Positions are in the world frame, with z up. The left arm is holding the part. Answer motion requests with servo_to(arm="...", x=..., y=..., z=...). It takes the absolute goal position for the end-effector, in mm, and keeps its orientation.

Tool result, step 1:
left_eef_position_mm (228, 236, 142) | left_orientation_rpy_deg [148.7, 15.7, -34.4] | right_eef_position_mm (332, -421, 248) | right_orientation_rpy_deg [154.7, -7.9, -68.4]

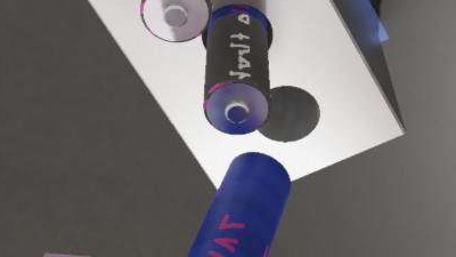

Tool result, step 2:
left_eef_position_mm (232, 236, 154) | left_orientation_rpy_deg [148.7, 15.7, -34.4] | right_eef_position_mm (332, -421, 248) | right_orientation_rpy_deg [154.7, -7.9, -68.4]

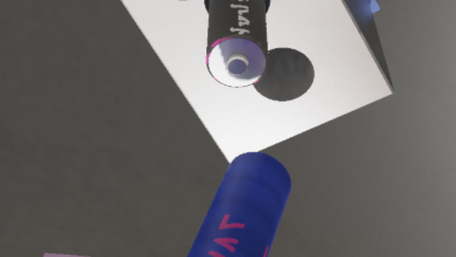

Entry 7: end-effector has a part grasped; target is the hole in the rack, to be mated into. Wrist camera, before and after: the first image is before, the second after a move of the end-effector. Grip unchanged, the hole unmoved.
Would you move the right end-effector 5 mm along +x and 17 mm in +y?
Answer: servo_to(arm="right", x=337, y=-404, z=248)
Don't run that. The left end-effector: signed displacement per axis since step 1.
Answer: (4, 0, 12)
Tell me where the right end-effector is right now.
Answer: (332, -421, 248)
